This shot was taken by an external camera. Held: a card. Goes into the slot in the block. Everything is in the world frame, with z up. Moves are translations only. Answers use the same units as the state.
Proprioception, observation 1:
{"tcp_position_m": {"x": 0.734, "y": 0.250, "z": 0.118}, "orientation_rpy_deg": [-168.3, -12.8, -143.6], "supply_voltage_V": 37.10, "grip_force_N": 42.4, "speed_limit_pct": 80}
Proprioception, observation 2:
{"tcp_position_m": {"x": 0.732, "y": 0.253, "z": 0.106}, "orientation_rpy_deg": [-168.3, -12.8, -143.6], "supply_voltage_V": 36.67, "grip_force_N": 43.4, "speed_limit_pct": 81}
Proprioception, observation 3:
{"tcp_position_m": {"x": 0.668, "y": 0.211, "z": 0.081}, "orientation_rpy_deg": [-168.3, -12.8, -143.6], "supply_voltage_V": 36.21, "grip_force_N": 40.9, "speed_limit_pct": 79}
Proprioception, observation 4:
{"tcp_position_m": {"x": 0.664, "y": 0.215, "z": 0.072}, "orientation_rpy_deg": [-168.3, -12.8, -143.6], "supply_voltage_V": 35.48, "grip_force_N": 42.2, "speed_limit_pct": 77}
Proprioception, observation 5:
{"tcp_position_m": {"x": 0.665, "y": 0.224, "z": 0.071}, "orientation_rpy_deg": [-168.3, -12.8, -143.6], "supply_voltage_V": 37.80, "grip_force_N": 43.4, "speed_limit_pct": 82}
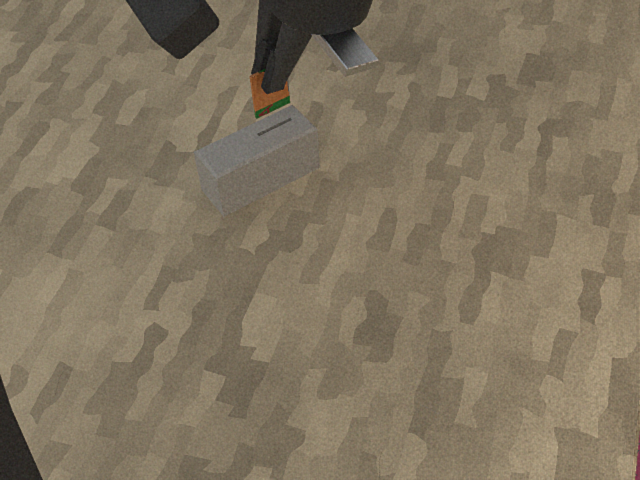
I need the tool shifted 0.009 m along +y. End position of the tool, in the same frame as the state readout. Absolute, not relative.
{"x": 0.665, "y": 0.233, "z": 0.071}
